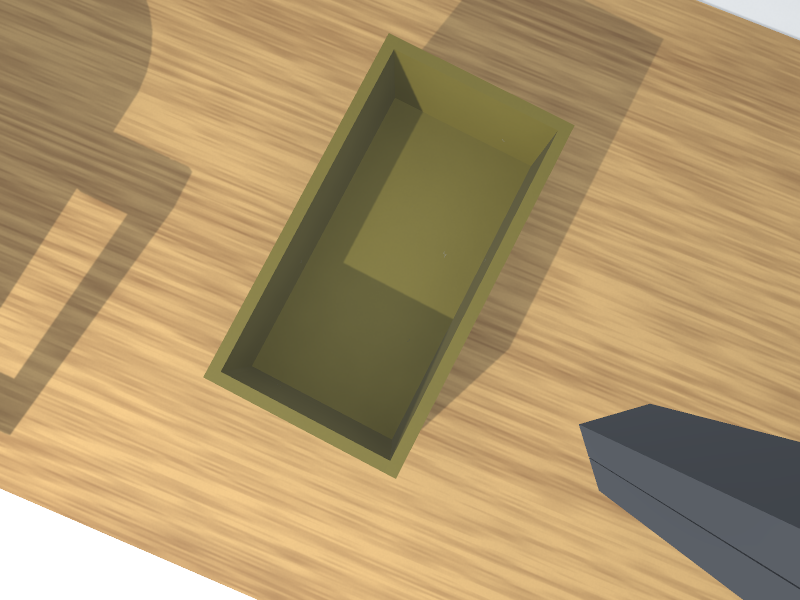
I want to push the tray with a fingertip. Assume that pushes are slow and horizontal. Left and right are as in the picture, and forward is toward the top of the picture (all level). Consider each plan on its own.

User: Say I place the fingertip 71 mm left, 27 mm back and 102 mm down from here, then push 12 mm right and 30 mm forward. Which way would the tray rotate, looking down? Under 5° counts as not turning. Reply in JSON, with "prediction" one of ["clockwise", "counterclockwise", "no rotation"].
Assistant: {"prediction": "no rotation"}

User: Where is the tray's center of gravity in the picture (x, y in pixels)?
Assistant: [393, 260]

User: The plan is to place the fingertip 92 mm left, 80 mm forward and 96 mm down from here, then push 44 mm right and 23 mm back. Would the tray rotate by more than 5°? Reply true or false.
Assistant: true

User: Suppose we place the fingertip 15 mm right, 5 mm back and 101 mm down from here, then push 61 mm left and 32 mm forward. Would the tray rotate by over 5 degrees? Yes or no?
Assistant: Yes

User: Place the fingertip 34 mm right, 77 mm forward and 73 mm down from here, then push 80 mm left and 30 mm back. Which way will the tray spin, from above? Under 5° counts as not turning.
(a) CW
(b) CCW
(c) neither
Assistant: b

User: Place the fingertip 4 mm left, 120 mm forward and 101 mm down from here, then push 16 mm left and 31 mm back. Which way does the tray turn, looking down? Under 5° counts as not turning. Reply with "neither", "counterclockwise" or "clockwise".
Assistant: neither

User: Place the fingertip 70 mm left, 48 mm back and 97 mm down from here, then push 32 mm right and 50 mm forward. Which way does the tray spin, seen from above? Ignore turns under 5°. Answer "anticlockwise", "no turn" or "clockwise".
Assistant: anticlockwise

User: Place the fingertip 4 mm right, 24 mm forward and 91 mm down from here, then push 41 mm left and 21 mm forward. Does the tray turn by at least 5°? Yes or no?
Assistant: No
